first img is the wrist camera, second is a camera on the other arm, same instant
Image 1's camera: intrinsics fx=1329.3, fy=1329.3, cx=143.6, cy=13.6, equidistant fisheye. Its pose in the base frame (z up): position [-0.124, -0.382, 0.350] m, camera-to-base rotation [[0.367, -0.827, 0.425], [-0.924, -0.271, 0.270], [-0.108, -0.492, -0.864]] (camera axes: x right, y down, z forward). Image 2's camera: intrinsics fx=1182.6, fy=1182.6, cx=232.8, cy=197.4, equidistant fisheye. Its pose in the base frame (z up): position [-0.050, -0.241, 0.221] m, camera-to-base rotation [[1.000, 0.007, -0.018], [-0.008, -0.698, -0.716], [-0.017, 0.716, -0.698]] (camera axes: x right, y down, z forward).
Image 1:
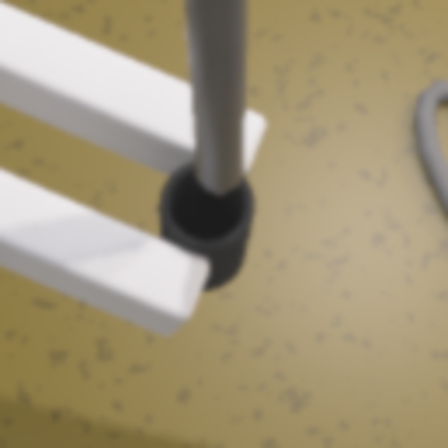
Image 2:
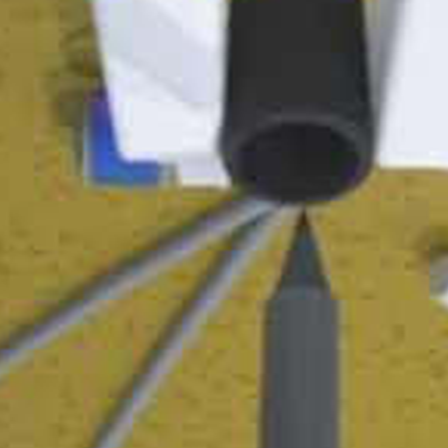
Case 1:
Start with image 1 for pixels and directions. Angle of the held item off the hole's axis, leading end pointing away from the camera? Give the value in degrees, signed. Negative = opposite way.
1
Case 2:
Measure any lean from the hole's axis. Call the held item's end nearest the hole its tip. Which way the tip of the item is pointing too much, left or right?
It points too much to the right.
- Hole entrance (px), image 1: (207, 203)
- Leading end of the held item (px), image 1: (220, 194)
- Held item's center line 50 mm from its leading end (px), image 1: (218, 84)
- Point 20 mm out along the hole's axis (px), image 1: (210, 166)
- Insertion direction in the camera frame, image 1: [0.01, 0.45, 0.89]
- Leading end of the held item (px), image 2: (303, 211)
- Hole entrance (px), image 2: (298, 162)
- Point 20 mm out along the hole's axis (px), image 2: (298, 307)
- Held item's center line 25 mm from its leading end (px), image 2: (300, 398)
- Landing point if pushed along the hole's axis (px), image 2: (303, 174)
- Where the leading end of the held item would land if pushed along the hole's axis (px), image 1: (219, 204)
